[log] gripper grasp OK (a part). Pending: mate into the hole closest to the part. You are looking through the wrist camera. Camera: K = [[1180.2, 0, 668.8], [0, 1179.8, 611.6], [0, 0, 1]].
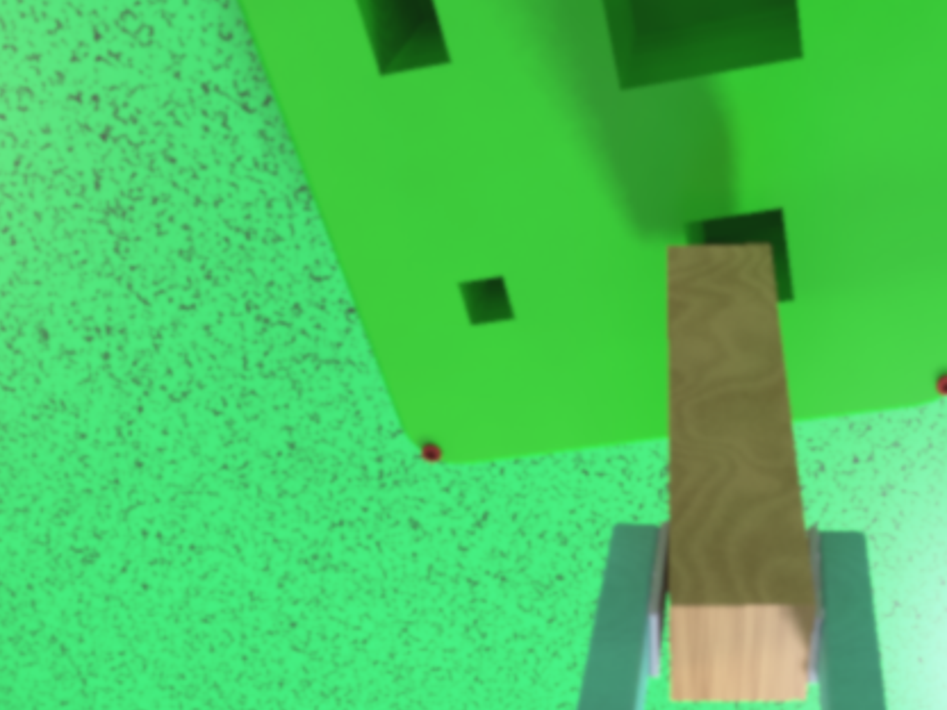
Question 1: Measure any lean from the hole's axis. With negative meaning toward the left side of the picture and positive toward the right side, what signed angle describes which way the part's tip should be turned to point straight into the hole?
+3°
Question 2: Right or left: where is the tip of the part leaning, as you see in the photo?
left
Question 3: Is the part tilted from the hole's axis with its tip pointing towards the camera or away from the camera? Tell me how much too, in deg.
5 degrees towards
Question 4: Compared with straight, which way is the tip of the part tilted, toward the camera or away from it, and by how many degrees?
Toward the camera, 5°
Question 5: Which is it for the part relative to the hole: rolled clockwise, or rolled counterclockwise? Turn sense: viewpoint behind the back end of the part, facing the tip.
Clockwise
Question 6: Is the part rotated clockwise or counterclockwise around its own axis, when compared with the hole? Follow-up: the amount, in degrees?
10 degrees clockwise
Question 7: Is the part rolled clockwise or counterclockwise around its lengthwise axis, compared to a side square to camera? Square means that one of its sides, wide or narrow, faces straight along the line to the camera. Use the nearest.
Clockwise
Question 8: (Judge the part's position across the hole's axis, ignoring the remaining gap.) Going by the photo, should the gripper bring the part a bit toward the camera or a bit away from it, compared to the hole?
A bit toward the camera, 1 mm.
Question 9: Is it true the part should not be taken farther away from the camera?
Yes
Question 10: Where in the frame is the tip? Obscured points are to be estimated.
(717,291)
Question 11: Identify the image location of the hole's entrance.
(739,262)
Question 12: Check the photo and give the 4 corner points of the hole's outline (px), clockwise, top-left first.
(682,223), (783,207), (794,300), (699,314)
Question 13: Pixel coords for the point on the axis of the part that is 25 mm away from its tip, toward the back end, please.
(722,368)
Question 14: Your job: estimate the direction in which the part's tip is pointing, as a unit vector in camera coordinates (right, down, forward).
[0.00, -0.71, 0.70]
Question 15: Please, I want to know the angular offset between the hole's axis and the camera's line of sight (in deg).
24
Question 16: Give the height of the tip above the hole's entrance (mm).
11
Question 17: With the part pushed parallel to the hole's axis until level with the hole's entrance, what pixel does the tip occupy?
(718,265)
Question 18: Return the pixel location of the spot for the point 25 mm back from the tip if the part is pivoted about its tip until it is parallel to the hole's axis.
(713,357)
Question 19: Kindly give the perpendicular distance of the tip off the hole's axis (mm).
4
